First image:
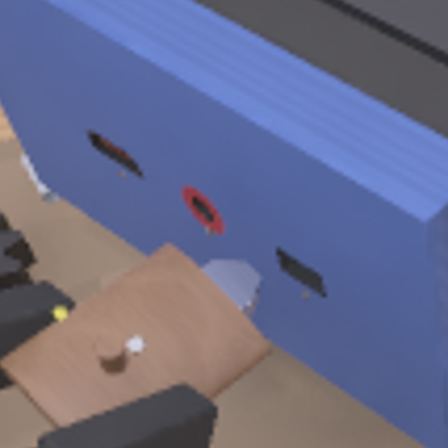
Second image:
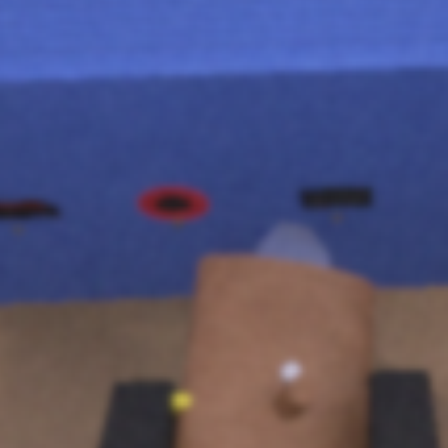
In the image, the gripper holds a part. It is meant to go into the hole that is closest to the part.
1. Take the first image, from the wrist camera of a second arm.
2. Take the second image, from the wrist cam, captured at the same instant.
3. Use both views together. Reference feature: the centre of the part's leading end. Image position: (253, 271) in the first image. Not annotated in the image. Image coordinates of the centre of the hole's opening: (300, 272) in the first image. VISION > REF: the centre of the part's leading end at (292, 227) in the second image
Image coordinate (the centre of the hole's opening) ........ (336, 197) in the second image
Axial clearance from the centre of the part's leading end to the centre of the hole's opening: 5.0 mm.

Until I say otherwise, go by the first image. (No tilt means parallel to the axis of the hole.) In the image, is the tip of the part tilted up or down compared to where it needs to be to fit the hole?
down
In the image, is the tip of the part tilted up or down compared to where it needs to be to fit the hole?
down
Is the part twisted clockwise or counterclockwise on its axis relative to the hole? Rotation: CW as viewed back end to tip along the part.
Clockwise
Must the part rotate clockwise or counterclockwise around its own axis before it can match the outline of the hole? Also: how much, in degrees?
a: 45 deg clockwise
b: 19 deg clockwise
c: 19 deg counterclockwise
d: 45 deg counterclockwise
c
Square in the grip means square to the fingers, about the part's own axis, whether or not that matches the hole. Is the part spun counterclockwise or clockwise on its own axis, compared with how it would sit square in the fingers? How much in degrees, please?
Clockwise, 19 deg
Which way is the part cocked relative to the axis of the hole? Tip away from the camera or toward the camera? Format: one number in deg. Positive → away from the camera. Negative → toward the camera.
-3
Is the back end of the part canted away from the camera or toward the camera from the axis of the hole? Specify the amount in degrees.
Away, 3 deg
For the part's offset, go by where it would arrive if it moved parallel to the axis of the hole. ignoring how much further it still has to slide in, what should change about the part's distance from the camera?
make it closer
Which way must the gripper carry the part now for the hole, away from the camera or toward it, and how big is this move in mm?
Toward the camera, 4.2 mm.
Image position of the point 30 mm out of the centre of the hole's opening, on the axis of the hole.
(175, 382)
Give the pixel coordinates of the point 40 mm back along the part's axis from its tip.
(64, 413)
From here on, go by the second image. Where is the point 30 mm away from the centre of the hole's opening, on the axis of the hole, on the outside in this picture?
(343, 381)
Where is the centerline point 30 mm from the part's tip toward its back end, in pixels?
(277, 419)
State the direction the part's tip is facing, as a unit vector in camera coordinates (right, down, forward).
[0.03, -0.82, 0.57]
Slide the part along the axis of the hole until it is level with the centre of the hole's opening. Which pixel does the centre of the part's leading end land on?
(292, 199)
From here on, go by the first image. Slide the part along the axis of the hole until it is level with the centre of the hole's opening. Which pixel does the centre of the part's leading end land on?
(273, 255)
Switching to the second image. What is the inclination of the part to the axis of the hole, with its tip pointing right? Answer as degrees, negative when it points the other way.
+5
